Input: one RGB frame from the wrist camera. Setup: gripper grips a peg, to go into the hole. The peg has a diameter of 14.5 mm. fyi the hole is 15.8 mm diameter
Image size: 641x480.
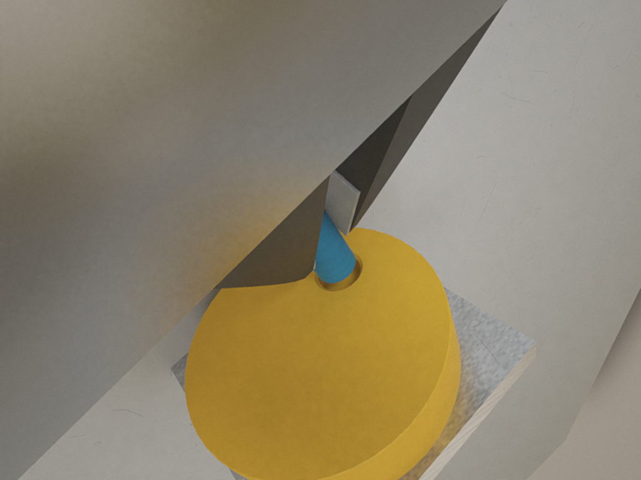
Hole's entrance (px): [338, 270]
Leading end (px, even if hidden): [337, 266]
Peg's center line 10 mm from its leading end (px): [325, 250]
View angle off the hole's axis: 43.0°
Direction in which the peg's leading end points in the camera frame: [0.43, 0.60, 0.67]
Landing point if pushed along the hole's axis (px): [339, 271]
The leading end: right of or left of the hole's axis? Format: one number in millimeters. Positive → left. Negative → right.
-0.3
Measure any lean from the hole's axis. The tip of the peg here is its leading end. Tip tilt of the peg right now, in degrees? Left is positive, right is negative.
-5.3°
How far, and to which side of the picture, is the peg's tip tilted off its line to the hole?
5.3° to the right
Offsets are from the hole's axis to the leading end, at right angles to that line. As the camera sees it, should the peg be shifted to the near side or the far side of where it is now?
the far side
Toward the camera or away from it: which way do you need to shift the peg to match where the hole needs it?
Away
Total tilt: 5.3°
